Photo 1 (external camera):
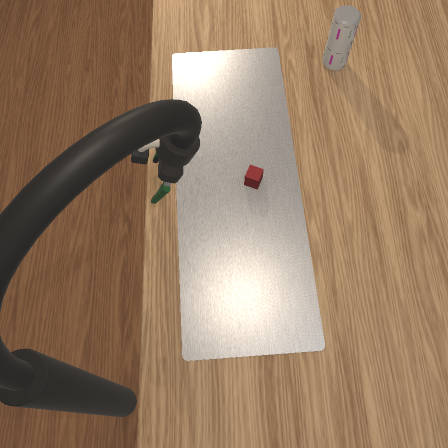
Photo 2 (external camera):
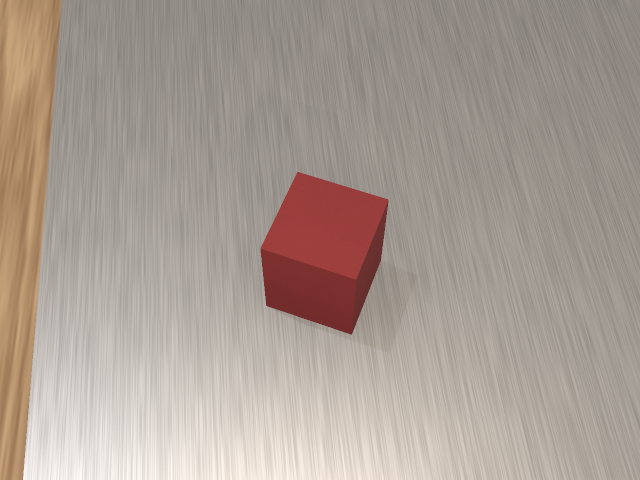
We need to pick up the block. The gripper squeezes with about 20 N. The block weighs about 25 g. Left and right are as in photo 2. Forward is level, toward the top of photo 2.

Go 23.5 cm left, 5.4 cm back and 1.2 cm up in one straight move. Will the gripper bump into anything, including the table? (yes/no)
yes
